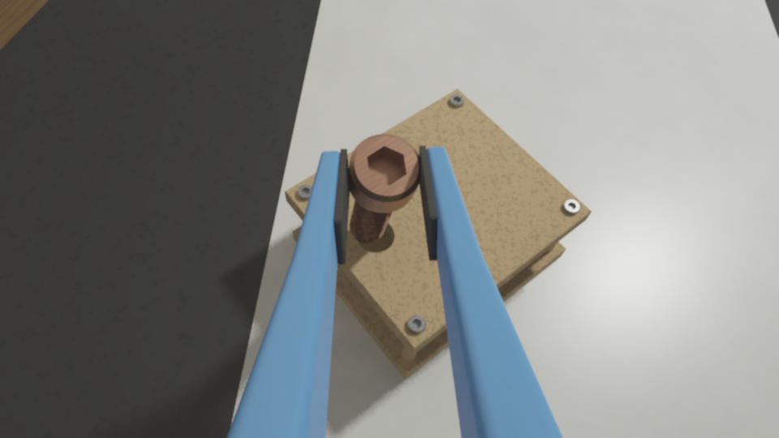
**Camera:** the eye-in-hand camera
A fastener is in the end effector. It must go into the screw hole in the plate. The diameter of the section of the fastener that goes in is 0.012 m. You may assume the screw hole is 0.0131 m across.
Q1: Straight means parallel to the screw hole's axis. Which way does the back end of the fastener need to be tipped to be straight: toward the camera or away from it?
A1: The back end needs to be tipped away from the camera.
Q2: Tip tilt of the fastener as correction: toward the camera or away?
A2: As correction, the tip should be tilted 12° toward the camera.
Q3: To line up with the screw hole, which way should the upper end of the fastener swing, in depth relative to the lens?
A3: Away from the lens
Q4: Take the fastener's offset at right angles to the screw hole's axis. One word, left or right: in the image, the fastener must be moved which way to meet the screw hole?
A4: right
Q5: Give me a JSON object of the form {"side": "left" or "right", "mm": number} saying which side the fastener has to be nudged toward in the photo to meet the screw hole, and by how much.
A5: {"side": "right", "mm": 3.1}
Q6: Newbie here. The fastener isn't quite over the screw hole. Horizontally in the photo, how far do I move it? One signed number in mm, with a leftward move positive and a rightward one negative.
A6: -3.1 mm
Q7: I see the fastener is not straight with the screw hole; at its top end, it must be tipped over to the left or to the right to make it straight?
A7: It must be tipped to the left.
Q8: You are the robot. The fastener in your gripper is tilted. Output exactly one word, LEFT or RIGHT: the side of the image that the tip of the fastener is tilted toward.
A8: LEFT
